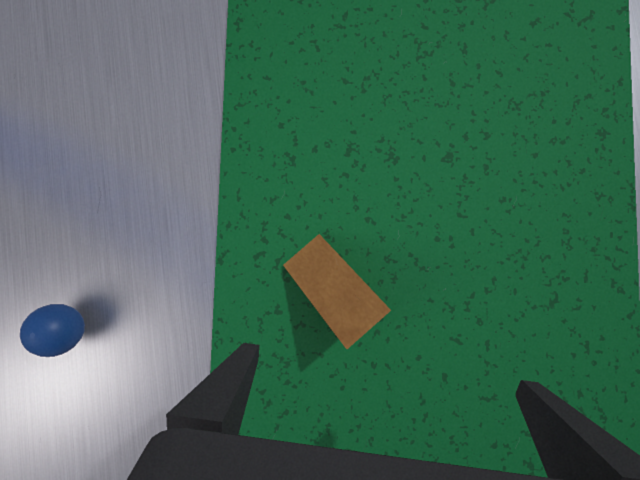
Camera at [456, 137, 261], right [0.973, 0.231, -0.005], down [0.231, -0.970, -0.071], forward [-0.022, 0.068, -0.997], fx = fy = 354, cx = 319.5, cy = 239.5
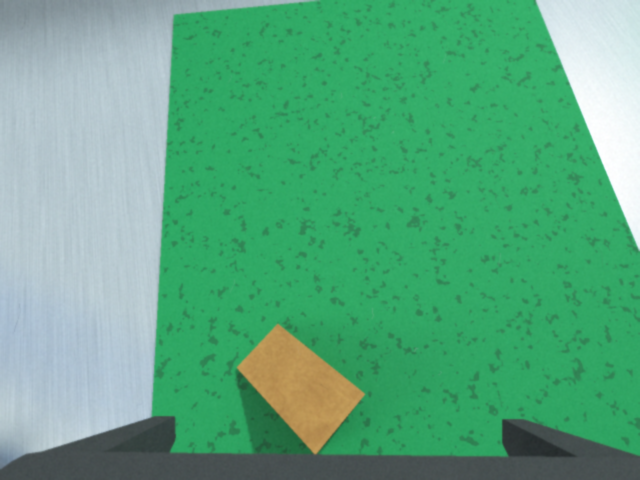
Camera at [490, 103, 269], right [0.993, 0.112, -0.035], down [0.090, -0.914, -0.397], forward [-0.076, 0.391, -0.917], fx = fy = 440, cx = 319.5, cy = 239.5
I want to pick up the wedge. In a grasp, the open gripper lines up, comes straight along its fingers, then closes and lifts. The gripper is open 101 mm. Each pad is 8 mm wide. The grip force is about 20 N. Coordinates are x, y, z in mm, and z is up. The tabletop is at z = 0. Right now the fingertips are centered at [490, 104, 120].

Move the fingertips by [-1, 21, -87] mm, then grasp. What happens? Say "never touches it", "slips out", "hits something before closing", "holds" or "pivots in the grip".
slips out

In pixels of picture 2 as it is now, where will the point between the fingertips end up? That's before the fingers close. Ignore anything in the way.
[338, 384]

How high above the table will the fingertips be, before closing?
33 mm
